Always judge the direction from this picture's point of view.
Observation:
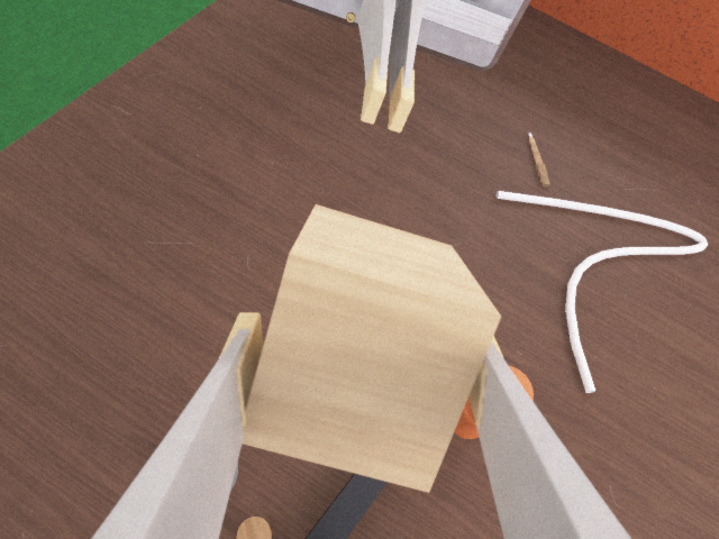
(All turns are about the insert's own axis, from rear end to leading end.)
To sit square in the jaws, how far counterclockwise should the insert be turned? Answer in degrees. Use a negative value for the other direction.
17
